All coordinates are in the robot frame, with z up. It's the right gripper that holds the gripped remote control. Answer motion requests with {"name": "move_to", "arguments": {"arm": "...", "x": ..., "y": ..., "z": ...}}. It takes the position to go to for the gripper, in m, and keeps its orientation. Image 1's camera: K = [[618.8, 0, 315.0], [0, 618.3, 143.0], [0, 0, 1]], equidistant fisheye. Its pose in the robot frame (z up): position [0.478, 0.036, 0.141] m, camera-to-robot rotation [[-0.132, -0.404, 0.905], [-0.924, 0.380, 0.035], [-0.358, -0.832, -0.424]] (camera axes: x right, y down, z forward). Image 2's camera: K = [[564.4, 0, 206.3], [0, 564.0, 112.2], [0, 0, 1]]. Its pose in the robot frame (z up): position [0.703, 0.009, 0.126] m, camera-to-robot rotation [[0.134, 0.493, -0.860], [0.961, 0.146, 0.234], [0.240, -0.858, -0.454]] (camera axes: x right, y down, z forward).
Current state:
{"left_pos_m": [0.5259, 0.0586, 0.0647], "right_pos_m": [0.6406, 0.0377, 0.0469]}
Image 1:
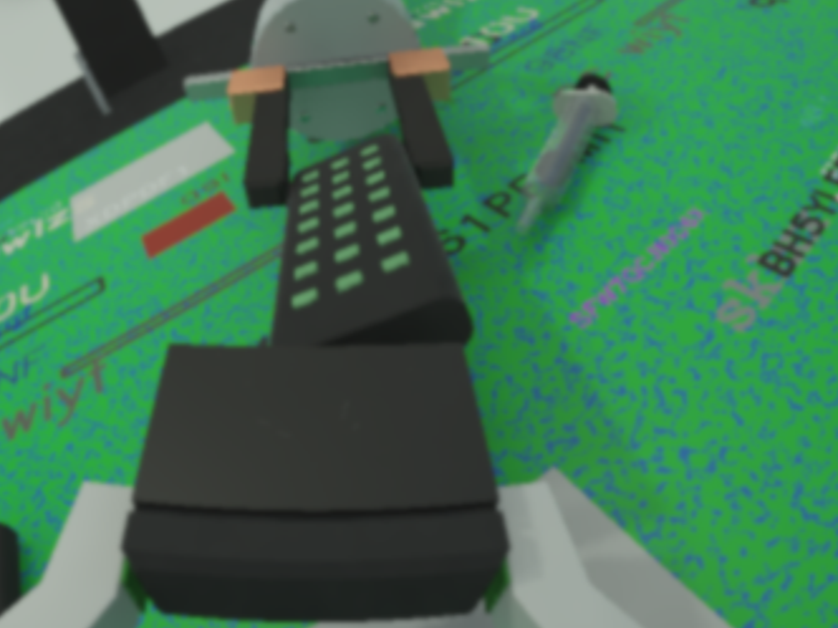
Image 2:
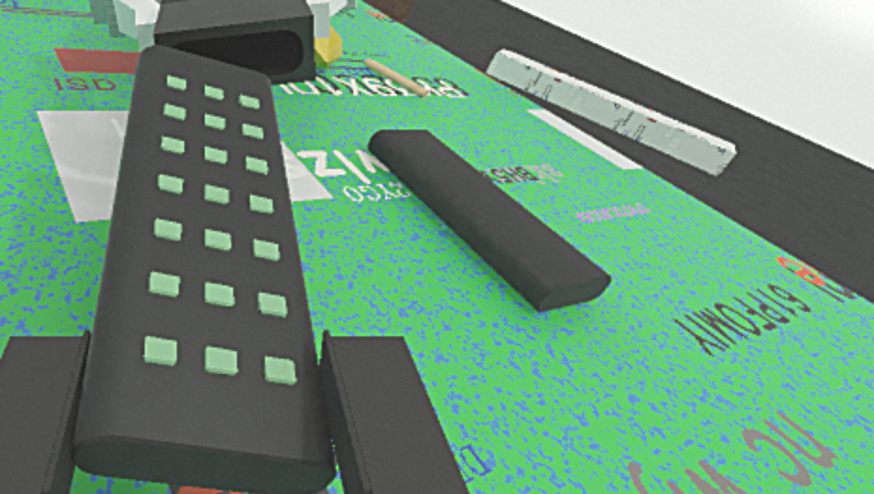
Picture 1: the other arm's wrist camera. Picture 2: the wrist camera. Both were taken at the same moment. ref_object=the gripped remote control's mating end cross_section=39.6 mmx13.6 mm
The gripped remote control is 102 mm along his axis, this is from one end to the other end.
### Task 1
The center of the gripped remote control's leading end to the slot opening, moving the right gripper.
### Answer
{"name": "move_to", "arguments": {"arm": "right", "x": 0.6333, "y": 0.0474, "z": 0.0516}}
